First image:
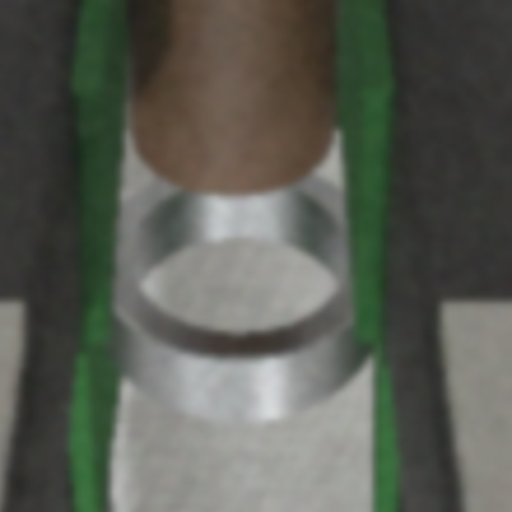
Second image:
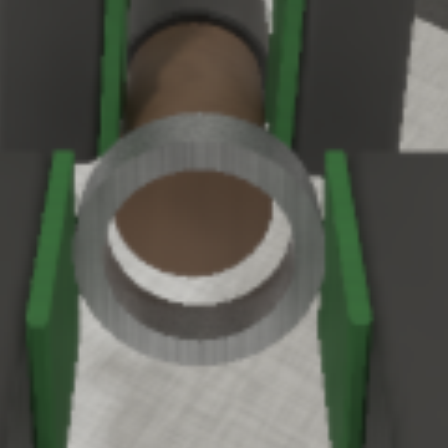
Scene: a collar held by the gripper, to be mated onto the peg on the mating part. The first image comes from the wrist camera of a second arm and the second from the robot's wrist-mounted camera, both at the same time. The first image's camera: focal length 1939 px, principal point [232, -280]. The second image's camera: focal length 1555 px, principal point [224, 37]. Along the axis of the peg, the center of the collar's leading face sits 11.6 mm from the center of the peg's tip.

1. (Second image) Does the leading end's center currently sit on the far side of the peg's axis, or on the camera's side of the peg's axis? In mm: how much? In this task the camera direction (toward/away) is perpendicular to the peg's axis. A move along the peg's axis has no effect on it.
camera's side, 3.7 mm
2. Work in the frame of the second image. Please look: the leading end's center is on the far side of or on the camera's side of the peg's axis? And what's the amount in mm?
camera's side, 3.7 mm
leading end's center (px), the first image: [239, 251]
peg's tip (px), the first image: [233, 127]
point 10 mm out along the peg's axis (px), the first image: [233, 211]
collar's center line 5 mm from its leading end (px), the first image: [239, 291]
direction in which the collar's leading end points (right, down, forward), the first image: [0.00, -0.89, -0.46]
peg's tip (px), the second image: [192, 206]
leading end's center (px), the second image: [199, 223]
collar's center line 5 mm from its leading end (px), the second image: [199, 245]
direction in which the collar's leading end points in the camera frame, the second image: [-0.02, -0.35, 0.94]
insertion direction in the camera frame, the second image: [-0.01, -0.35, 0.94]
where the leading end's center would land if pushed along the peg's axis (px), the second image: [199, 178]
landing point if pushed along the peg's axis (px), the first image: [239, 154]
